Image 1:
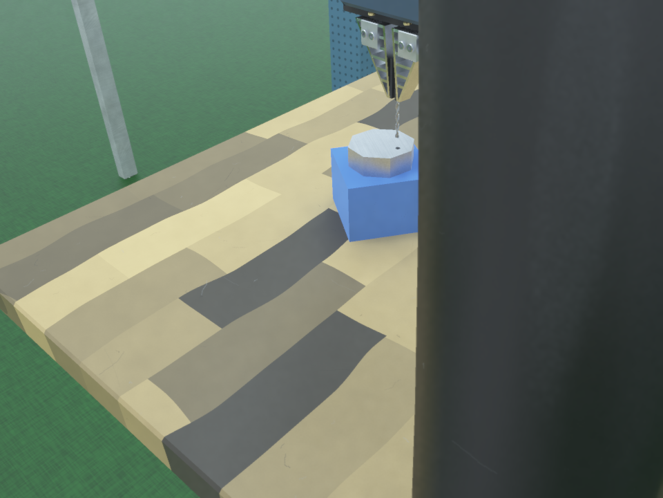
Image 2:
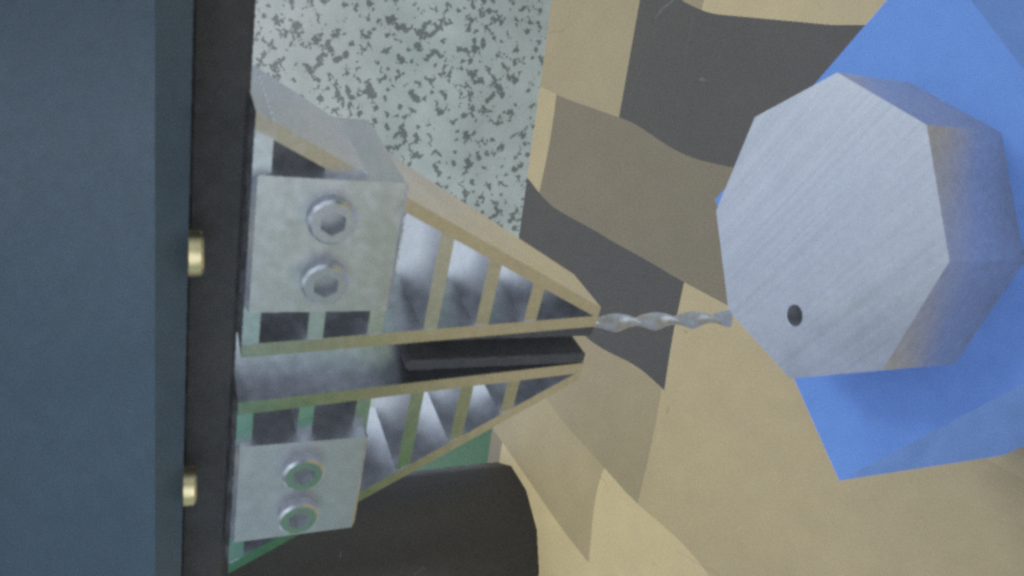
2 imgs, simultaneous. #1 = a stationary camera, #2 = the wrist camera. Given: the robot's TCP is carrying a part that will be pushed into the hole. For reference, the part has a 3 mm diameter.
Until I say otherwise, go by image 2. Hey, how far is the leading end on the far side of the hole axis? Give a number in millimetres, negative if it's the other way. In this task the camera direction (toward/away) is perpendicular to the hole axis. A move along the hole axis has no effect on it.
+4.1

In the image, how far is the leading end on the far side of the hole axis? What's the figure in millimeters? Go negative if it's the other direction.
+4.1

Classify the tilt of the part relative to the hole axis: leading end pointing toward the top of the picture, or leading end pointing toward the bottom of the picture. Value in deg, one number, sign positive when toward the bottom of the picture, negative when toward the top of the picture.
+0.2
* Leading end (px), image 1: [396, 137]
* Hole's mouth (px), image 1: [397, 148]
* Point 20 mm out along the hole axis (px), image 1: [398, 123]
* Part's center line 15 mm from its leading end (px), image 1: [397, 118]
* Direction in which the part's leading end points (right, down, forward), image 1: [0.04, 0.81, 0.59]
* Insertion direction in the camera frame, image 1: [0.04, 0.81, 0.59]
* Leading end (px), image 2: [729, 318]
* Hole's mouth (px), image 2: [794, 315]
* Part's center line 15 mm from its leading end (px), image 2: [657, 321]
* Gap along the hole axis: 10.6 mm
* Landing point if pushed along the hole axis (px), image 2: [777, 316]
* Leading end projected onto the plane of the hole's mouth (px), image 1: [396, 150]

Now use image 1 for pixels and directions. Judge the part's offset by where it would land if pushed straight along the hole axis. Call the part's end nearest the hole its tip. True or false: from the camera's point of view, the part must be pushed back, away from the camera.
True

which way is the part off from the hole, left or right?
left

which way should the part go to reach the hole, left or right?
right
